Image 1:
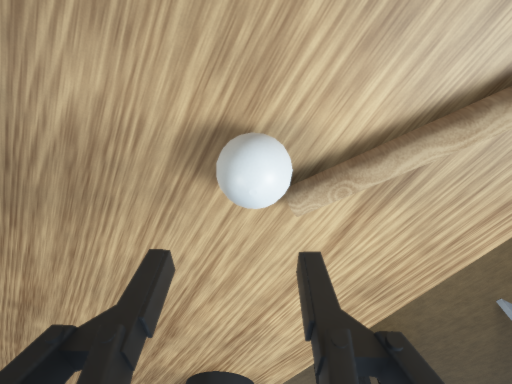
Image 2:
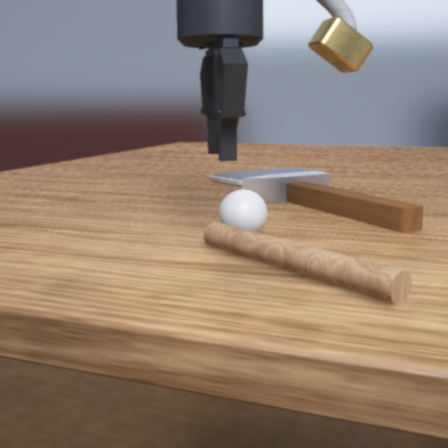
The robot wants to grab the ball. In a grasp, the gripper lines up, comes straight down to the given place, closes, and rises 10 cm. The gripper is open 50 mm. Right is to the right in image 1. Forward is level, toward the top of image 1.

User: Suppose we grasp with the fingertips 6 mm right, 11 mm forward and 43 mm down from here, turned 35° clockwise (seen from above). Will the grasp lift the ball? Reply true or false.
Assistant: true
